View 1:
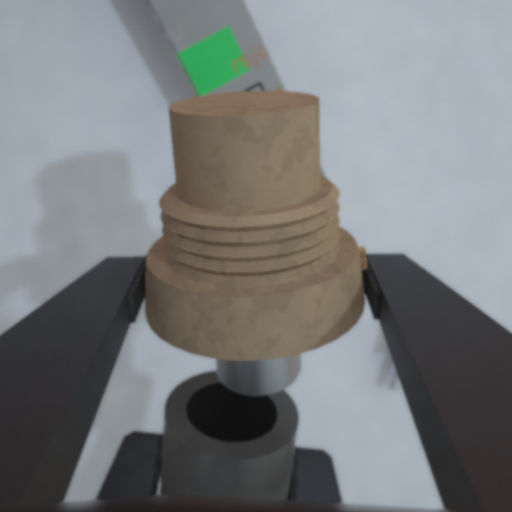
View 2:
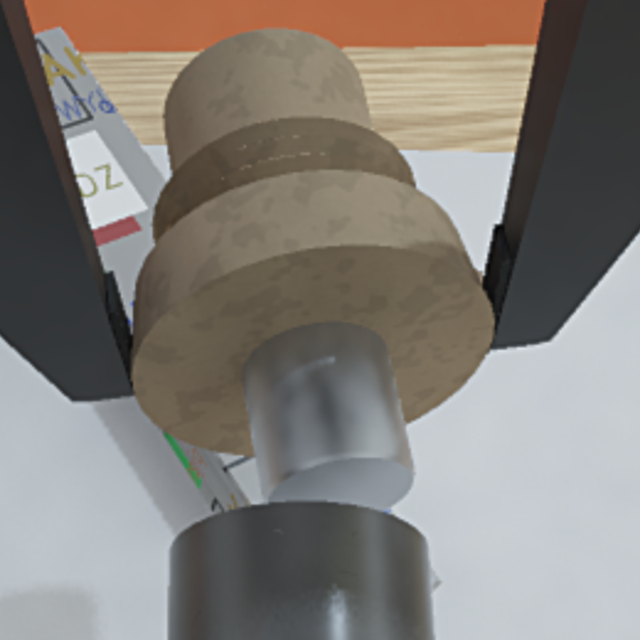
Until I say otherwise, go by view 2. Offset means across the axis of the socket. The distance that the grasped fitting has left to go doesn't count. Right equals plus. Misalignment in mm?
4.5 mm
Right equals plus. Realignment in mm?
-4.5 mm
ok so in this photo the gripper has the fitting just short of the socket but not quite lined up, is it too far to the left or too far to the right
too far to the right
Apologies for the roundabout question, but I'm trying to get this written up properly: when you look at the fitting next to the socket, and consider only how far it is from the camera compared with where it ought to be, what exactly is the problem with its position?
It's too far from the camera
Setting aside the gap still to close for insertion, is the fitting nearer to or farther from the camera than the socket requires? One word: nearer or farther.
farther
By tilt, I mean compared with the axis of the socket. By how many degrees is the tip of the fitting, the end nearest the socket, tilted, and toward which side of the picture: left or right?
8.3° to the right
